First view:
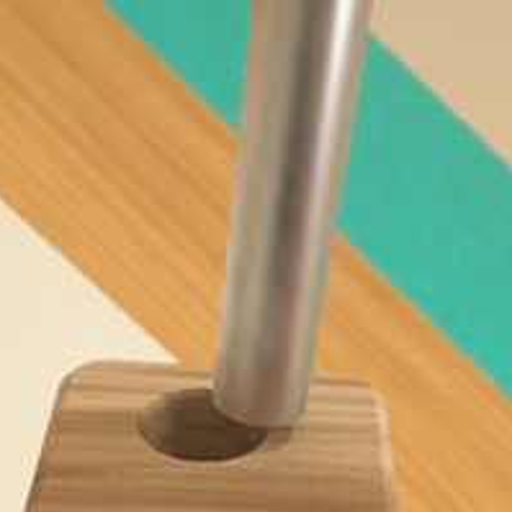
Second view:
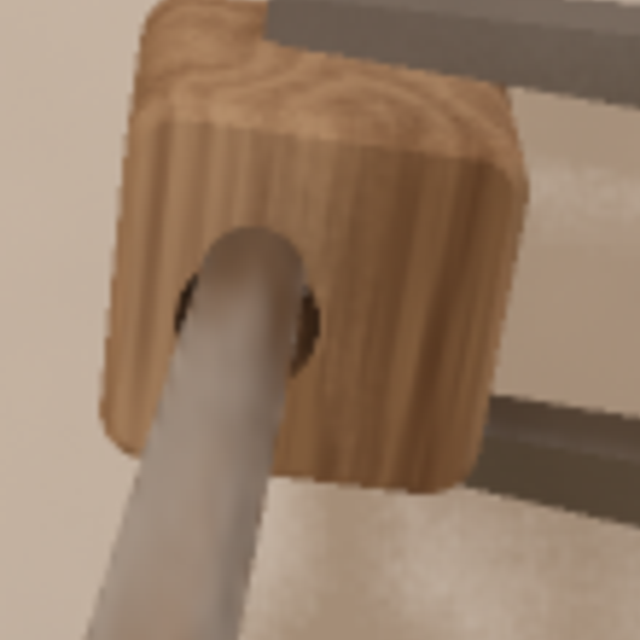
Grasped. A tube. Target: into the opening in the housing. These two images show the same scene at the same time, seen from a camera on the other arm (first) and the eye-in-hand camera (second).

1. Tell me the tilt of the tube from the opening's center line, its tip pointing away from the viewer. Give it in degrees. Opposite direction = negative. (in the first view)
-4.5

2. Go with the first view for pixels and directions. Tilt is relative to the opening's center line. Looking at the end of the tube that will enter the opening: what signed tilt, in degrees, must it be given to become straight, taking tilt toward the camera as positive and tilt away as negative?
-4.5°

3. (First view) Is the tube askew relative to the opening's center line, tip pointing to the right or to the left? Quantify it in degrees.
Left, 4.0°

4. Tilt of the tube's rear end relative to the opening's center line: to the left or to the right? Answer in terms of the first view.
Right
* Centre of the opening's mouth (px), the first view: [203, 423]
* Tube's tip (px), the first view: [259, 402]
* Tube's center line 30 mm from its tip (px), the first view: [299, 105]
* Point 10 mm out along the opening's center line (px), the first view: [204, 341]
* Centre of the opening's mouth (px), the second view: [247, 323]
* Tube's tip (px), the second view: [253, 278]
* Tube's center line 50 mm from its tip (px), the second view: [202, 482]
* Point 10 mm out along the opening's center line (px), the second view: [246, 366]
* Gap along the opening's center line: 3.0 mm
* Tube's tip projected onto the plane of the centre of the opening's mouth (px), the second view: [253, 266]
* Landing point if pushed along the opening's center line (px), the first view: [257, 426]
